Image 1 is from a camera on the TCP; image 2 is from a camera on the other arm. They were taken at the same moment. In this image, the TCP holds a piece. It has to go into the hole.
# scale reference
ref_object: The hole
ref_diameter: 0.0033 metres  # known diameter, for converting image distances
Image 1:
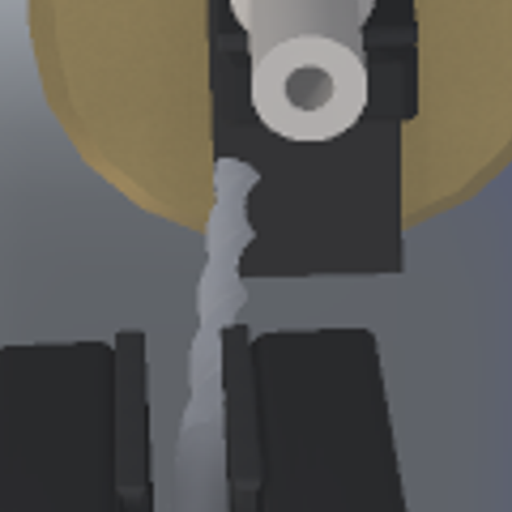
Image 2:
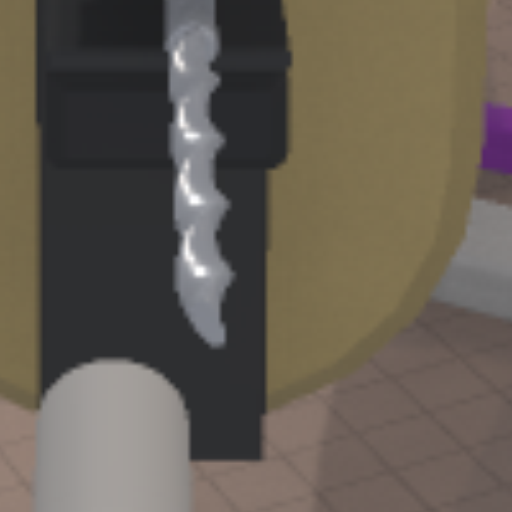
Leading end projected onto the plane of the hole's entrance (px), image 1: (237, 156)
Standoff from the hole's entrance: 2 mm
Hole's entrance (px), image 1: (309, 89)
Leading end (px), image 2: (207, 322)
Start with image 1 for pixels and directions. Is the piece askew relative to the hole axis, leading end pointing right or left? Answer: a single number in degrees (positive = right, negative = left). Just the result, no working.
3
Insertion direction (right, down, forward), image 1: [0.00, -0.34, 0.94]
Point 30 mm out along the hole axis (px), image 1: (326, 325)
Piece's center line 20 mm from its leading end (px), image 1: (219, 328)
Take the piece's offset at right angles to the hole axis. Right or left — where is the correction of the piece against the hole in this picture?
Right
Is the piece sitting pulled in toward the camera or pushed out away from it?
Pushed out away from the camera, 5 mm.
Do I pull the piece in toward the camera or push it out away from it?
Pull it in toward the camera, 5 mm.
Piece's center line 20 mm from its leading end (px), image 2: (197, 141)
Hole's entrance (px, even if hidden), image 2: (112, 427)
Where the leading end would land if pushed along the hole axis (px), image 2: (208, 340)
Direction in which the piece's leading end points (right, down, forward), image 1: [0.06, -0.34, 0.94]
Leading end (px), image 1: (237, 170)
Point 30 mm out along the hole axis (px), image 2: (112, 180)
